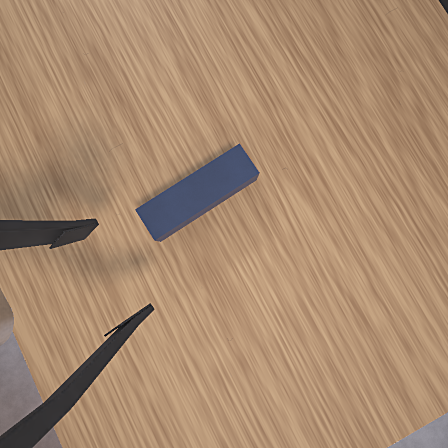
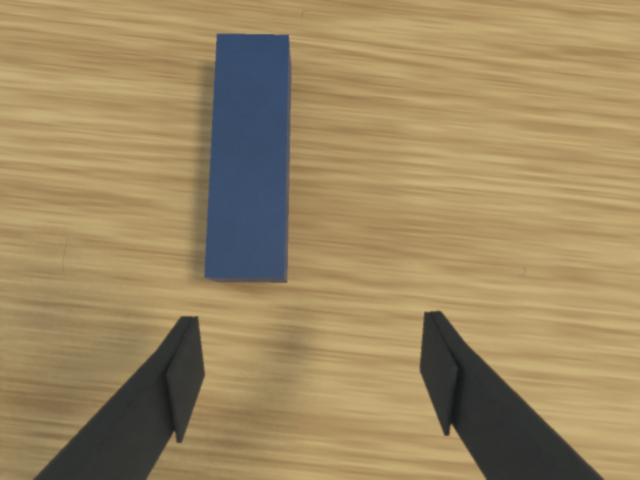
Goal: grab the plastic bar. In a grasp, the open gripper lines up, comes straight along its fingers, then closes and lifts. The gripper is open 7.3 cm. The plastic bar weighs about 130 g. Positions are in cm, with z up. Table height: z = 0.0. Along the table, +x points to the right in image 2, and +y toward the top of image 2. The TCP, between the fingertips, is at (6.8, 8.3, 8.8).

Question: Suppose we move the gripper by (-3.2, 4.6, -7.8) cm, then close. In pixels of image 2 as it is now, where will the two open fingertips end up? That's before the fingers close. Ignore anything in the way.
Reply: (180, 245) and (320, 243)

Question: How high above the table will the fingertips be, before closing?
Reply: 1.0 cm

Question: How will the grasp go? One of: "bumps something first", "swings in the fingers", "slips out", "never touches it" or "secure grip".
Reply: secure grip

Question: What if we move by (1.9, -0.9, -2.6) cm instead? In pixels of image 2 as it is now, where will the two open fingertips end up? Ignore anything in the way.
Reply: (268, 366) and (455, 361)

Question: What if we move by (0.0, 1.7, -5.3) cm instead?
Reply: (232, 300) and (391, 297)

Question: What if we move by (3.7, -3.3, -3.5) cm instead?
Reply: (312, 425) and (493, 420)
